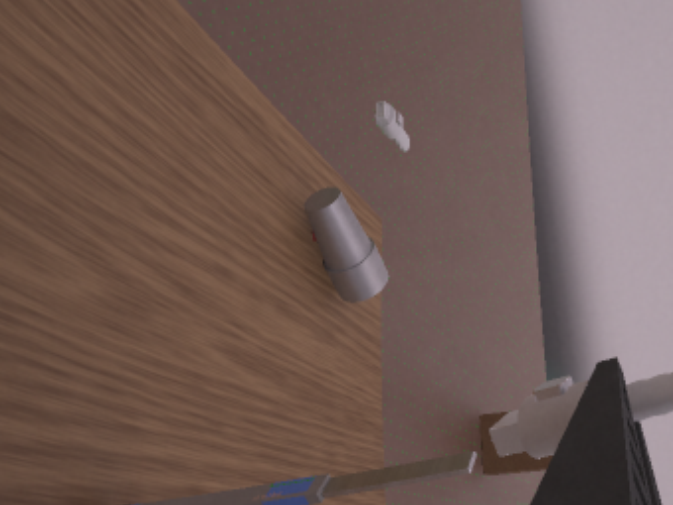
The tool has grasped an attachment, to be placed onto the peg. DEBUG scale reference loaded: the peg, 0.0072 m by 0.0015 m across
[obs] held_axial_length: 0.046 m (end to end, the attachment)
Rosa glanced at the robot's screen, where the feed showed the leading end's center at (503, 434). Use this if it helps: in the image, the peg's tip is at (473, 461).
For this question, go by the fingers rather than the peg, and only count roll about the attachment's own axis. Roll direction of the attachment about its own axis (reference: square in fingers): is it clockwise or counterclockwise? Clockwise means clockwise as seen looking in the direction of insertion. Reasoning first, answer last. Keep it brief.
Across its leading end, its midline runs from (498, 420) to (508, 447)
Square in the fingers, that would run from (496, 423) to (509, 445)
So it's rolled about 19° clockwise
Final answer: Clockwise
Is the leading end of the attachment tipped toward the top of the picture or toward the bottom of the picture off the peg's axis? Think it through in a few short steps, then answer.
Leading end at (503, 434)
30 mm back along its center line: (623, 404)
If it were straight, that would be at (629, 407)
The difference has a component of 3.6 px toward the top of the picture
At about 4.56 px/mm, that's 3.6 / 4.56 = 0.8 mm
Its back end leans asin(0.8 / 30) = 2° that way, so its leading end points toward the bottom of the picture
Final answer: Down
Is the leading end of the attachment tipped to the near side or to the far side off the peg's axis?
Far side
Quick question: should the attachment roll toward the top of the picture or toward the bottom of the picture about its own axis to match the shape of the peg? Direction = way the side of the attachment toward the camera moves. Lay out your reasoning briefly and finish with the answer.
Across its leading end, its midline runs from (498, 420) to (508, 447)
Matched to the peg, that would run from (497, 422) to (509, 445)
So it's rolled about 14° toward the top of the picture
Final answer: Down
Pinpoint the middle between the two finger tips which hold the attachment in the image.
(619, 392)
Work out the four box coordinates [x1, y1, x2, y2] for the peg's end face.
[469, 450, 477, 472]
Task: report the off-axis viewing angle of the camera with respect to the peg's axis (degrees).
69°
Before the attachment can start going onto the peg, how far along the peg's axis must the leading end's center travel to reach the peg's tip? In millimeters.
8.7 mm
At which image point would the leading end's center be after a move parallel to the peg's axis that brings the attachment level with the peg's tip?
(468, 441)
